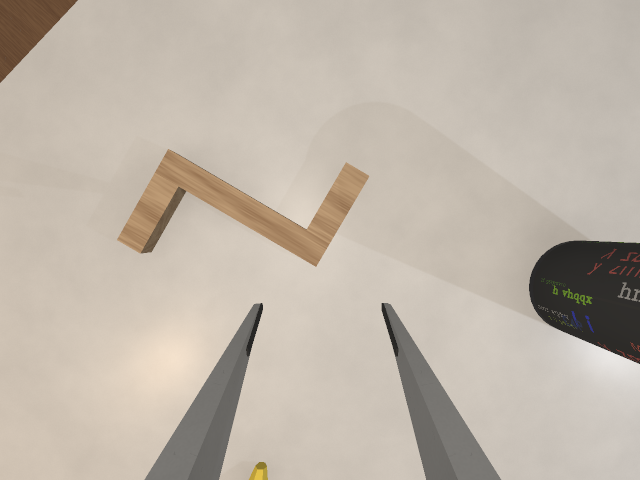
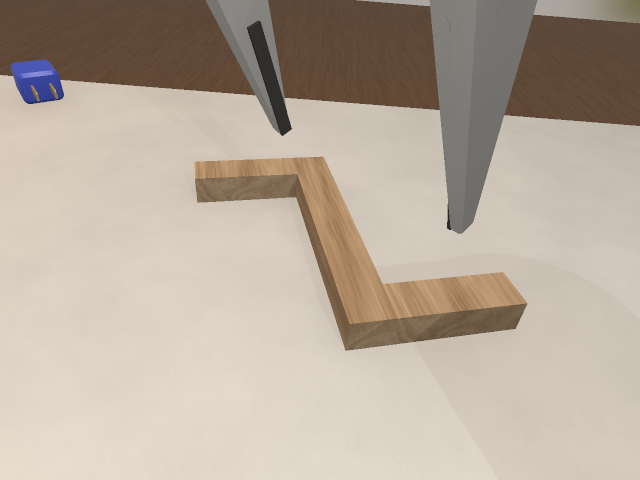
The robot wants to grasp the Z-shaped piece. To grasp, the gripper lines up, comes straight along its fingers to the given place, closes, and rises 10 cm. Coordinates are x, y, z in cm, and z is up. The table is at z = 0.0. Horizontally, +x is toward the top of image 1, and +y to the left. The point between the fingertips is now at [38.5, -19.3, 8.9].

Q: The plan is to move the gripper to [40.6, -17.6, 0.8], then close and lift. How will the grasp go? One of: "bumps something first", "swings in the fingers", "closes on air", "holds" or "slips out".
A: slips out

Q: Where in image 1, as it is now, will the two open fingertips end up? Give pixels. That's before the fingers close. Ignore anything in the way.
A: [260, 255] and [339, 255]

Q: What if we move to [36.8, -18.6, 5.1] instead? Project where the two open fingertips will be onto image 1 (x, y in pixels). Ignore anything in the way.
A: [262, 318] and [358, 317]

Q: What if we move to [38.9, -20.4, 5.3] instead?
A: [289, 287] and [386, 287]
